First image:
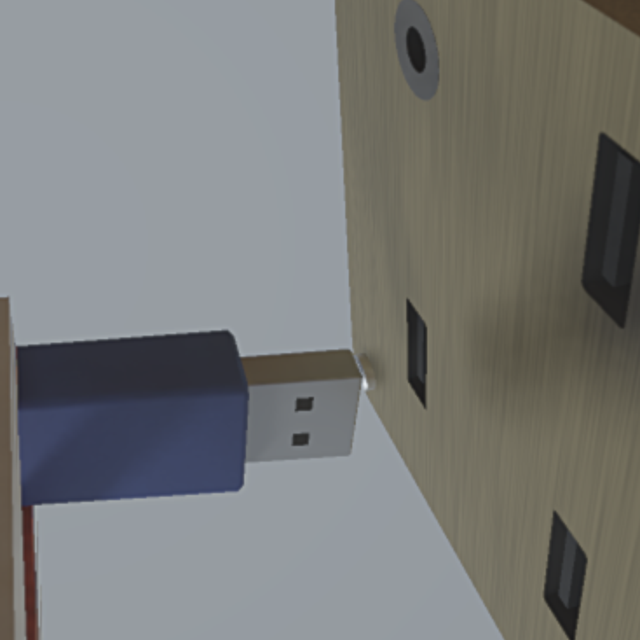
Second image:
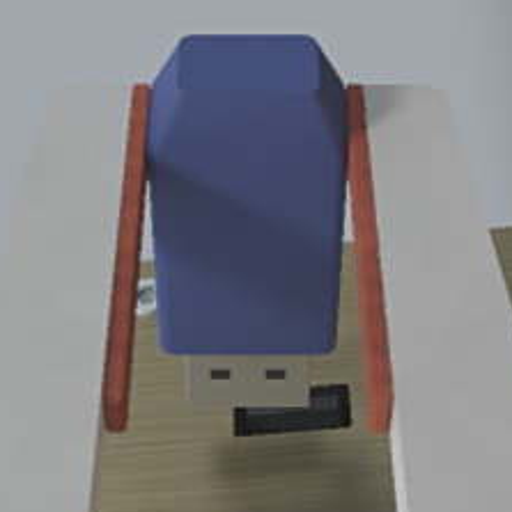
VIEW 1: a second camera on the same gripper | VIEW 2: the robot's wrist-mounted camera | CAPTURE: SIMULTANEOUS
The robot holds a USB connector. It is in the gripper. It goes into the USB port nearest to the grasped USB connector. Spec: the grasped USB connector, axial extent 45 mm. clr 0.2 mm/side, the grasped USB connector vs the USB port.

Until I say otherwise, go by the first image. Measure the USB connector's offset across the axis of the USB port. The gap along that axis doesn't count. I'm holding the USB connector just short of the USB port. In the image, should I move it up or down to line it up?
up
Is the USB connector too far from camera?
Yes
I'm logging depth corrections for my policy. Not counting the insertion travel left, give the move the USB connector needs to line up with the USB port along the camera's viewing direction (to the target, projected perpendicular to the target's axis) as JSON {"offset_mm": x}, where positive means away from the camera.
{"offset_mm": -1.8}
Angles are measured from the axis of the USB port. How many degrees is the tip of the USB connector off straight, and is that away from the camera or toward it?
2°, away from the camera
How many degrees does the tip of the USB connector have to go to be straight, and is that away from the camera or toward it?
2°, toward the camera
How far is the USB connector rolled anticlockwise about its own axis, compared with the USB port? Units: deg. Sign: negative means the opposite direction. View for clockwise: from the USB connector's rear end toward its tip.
-1
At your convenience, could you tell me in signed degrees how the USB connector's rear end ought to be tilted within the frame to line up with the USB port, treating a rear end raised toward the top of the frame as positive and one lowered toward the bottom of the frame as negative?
-9°
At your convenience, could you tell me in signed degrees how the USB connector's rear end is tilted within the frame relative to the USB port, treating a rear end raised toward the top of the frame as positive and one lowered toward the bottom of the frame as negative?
+9°
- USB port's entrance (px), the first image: [416, 354]
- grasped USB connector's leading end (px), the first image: [351, 402]
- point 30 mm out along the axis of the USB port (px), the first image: [139, 421]
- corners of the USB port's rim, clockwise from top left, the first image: [406, 295], [427, 325], [426, 411], [407, 380]
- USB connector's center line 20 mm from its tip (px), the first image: [163, 416]
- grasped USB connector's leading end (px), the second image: [247, 387]
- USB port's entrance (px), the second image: [291, 410]
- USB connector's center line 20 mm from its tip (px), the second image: [247, 259]
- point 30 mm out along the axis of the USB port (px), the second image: [253, 248]
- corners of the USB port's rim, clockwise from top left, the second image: [232, 392], [349, 382], [352, 427], [232, 437]
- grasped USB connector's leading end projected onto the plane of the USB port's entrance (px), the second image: [257, 423]
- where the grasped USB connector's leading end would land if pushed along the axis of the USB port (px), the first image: [421, 386]
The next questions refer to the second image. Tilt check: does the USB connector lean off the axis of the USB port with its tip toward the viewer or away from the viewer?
toward
